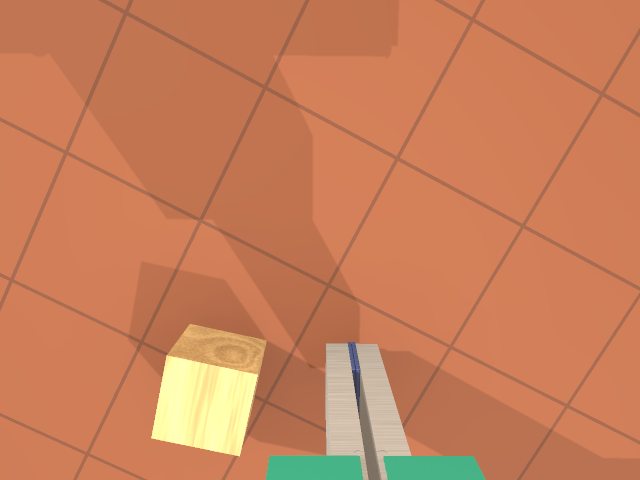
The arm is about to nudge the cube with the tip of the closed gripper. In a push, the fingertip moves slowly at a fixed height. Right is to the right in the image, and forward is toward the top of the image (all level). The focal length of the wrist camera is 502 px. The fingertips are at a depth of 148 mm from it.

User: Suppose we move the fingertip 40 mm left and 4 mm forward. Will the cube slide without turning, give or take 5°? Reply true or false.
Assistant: false

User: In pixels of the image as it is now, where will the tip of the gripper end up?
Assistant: (212, 359)

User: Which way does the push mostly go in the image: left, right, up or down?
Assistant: left

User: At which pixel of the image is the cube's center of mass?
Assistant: (213, 385)

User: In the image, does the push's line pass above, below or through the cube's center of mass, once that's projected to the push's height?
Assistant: Above it

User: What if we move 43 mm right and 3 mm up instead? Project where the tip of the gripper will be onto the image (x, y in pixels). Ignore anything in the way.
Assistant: (501, 377)
